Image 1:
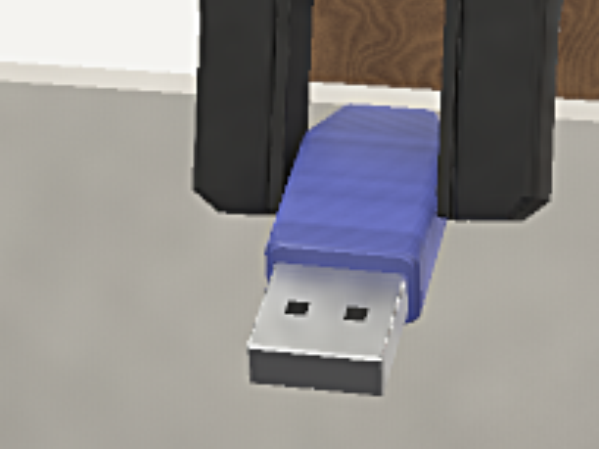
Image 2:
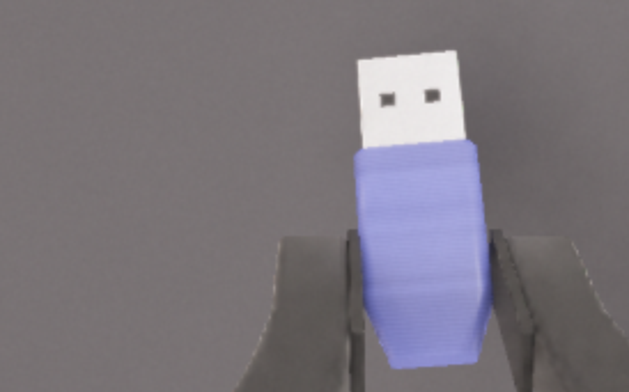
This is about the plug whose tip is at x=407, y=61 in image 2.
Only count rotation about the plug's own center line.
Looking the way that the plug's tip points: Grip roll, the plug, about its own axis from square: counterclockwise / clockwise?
counterclockwise
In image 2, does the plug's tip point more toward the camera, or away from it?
away
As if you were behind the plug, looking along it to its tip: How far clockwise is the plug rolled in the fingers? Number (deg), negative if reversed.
-7
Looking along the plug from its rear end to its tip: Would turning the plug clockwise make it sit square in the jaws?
yes
